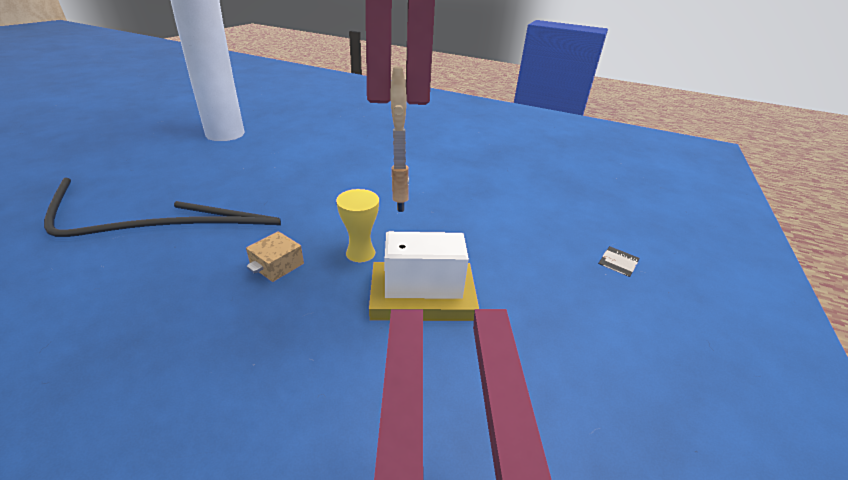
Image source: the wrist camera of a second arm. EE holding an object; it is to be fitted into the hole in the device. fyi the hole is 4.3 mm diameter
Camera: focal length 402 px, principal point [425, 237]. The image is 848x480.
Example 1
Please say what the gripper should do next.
Tilt the object's upper end 2 degrees right, pivoting on its tip. Shift the object 1 mm right. Then push it straight in.
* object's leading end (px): [400, 210]
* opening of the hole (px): [402, 246]
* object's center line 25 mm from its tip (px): [400, 170]
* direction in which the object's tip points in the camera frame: [-0.02, 0.81, 0.59]
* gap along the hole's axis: 25 mm
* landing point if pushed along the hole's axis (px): [400, 246]
